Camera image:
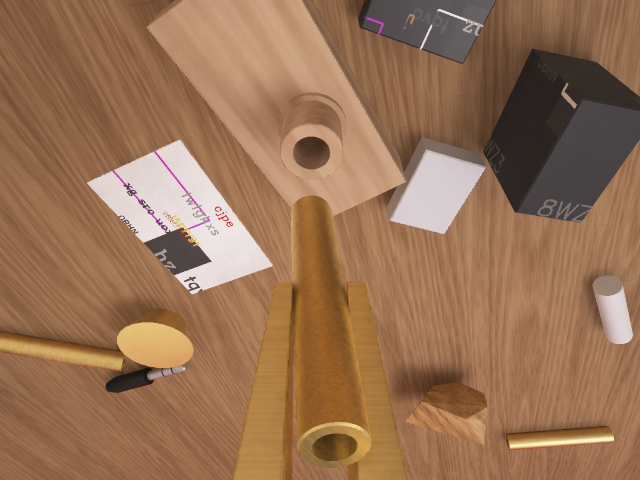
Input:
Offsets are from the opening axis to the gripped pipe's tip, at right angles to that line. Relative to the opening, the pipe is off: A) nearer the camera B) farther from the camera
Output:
B
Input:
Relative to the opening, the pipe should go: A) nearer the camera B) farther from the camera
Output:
A
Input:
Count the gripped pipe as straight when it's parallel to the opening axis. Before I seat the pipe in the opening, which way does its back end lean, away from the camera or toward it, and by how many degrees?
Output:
Toward the camera, by 8 degrees.
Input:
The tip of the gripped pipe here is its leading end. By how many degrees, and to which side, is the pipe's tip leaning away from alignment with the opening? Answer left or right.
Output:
4 degrees, left
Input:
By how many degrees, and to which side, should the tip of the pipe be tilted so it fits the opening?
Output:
4° to the right
